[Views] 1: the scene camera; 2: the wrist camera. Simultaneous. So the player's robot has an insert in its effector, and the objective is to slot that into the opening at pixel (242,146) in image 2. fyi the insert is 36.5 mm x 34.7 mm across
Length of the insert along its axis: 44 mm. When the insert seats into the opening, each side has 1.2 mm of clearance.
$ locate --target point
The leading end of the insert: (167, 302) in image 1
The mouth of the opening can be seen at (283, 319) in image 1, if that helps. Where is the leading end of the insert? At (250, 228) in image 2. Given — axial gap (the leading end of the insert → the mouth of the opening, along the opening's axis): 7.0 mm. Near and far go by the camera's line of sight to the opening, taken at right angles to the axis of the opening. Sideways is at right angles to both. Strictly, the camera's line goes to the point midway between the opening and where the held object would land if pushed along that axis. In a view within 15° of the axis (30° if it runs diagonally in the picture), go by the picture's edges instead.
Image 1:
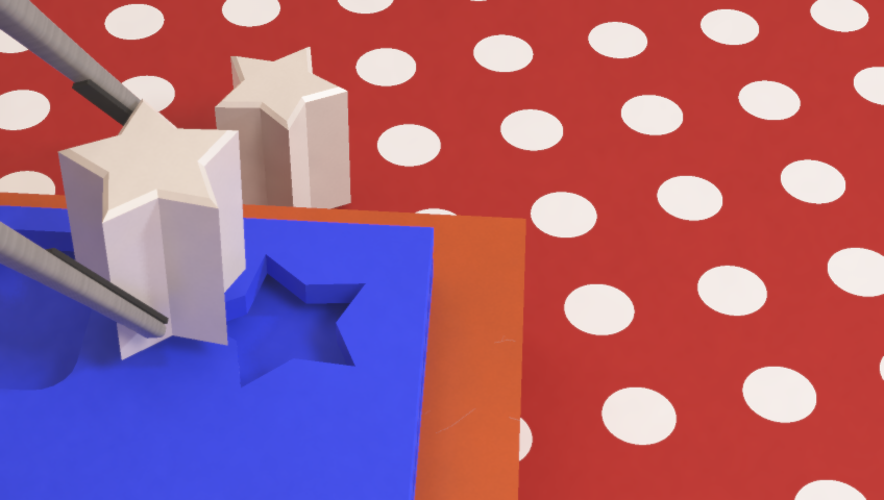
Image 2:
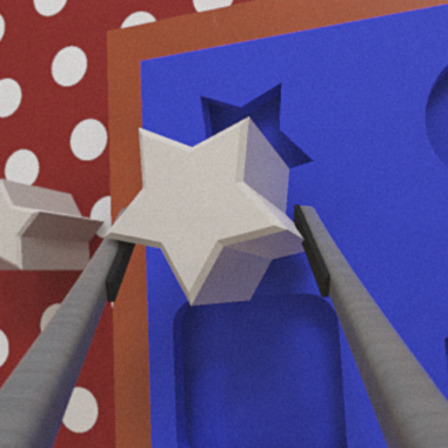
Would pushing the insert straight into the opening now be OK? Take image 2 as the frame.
Not yet. Tilt the insert's back end 3° toward the bottom of the picture, pivoting on its leading end. Move the insert 19.3 mm toward the top of the picture and 16.0 mm further from the camera. Then push it straight in.
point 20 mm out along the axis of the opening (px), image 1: (278, 256)
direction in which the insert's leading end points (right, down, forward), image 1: [-0.05, 0.68, 0.73]
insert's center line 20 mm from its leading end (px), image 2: (228, 218)
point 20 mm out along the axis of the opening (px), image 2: (218, 127)
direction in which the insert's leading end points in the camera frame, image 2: [0.24, 0.13, 0.96]
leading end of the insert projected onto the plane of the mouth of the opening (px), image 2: (257, 230)
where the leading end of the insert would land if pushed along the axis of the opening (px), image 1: (170, 324)

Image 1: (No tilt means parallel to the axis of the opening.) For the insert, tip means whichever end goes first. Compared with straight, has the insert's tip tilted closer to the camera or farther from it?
Farther from the camera.

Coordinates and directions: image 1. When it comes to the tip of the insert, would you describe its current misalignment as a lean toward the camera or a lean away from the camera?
Away
